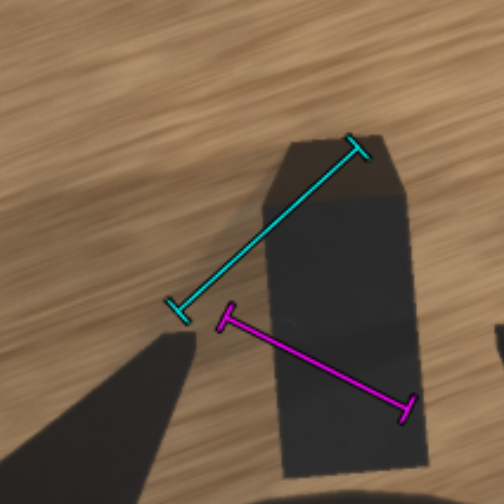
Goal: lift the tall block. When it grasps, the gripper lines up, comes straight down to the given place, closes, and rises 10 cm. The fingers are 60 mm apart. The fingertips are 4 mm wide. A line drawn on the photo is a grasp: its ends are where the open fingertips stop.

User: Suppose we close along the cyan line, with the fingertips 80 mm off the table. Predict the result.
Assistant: It slips out as the fingers close.
